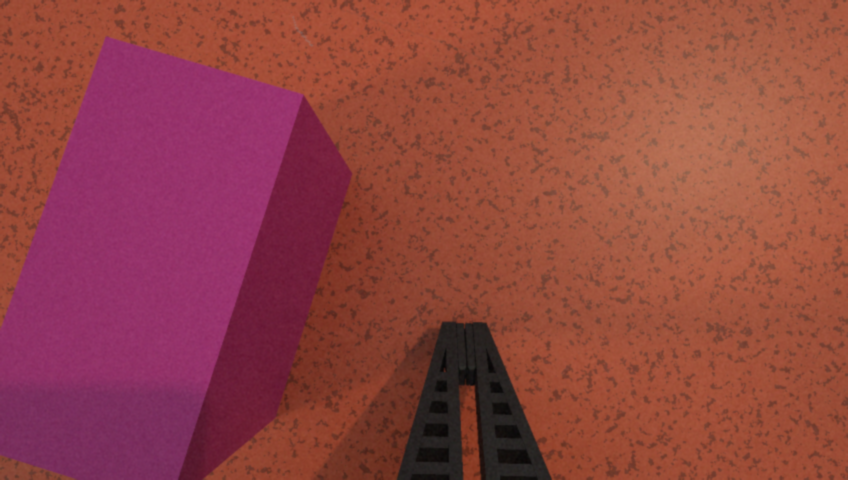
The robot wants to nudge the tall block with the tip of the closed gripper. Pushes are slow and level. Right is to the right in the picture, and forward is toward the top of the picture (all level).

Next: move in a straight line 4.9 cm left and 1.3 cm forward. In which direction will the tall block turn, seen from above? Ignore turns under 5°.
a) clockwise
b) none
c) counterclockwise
b
